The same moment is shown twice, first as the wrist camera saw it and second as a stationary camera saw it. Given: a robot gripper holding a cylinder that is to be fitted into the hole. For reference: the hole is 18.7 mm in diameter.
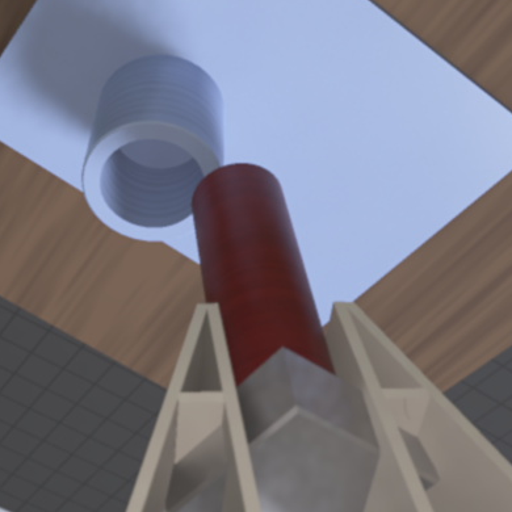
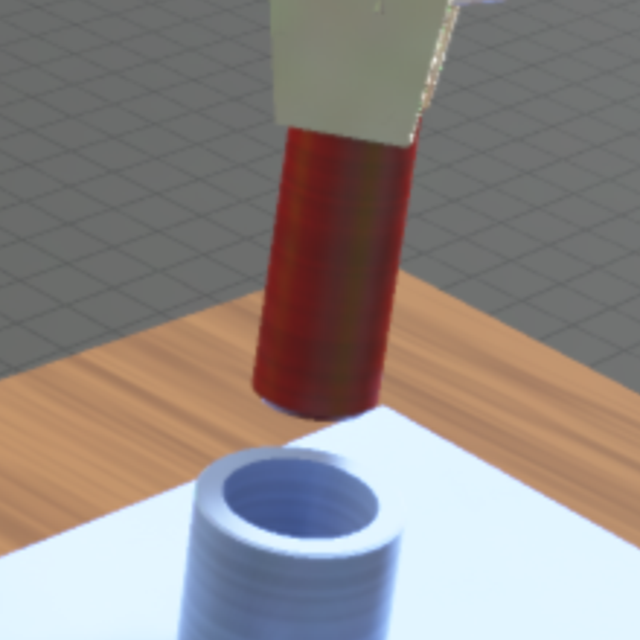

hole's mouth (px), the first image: (151, 185)
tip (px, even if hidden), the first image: (236, 198)
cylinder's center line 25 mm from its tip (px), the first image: (256, 293)
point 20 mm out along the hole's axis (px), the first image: (143, 254)
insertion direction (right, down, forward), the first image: [0.10, -0.65, 0.75]
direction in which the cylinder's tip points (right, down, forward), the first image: [-0.02, -0.65, 0.76]
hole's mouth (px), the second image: (300, 498)
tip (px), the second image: (313, 401)
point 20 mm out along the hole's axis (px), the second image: (321, 346)
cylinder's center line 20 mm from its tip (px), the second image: (336, 245)
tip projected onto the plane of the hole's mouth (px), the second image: (308, 437)
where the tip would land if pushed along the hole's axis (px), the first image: (236, 181)
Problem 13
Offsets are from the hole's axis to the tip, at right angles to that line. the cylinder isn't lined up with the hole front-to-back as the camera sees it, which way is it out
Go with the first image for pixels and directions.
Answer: forward, toward the camera
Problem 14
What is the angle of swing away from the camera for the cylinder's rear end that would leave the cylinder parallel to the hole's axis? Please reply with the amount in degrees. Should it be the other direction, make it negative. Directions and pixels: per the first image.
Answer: 0
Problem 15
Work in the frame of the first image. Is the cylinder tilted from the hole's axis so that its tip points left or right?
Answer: left
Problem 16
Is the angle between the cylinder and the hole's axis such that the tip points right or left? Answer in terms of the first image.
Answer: left
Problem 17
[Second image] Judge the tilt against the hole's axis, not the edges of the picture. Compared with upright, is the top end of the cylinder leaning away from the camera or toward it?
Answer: away
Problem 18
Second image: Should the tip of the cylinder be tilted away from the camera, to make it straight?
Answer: Yes
